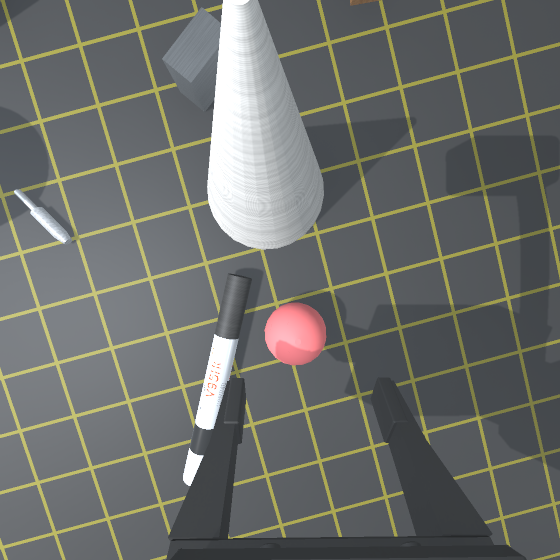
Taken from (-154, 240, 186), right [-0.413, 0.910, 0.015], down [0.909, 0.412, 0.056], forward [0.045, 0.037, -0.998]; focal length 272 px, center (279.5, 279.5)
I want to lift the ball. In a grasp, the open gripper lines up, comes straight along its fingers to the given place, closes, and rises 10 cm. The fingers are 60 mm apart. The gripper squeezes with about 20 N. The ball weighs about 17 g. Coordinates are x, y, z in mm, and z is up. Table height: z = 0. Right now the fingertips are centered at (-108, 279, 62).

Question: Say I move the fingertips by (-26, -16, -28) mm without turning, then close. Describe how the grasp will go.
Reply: It slips out of the fingers as they lift.

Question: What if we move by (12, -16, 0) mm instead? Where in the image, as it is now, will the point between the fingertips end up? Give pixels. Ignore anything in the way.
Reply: (268, 398)

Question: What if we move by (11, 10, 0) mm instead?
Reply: (318, 417)
